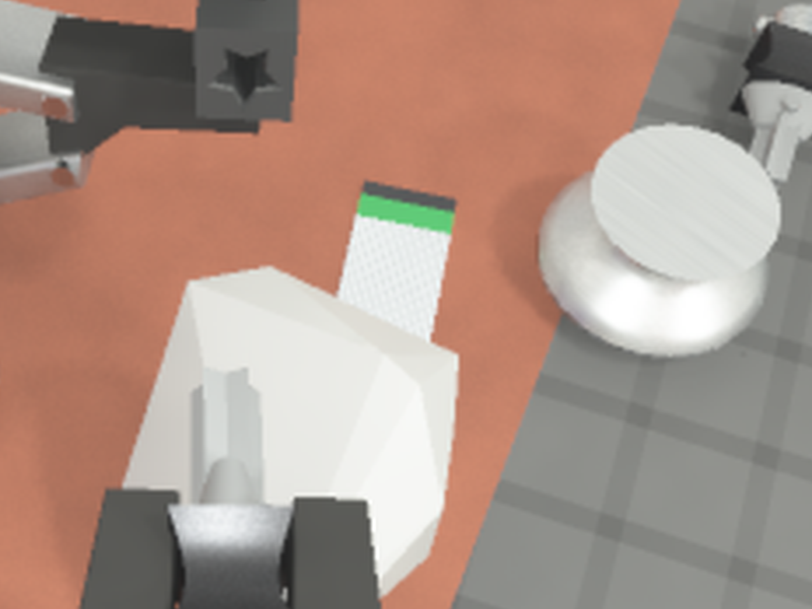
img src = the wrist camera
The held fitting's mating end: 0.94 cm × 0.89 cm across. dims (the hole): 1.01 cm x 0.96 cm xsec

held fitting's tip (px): [225, 384]
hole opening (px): [245, 76]
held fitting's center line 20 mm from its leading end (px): [228, 515]
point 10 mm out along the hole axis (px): [242, 118]
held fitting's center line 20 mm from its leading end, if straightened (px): [218, 511]
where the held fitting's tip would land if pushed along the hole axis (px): [241, 94]
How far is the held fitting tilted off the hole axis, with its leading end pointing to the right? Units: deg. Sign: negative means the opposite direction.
-4
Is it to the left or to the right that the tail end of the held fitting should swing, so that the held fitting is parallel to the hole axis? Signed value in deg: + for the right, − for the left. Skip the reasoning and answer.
-4
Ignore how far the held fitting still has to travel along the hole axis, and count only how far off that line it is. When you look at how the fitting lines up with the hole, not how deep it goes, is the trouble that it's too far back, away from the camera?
Yes
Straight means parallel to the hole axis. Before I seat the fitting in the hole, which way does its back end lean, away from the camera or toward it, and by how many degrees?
Away from the camera, by 3 degrees.
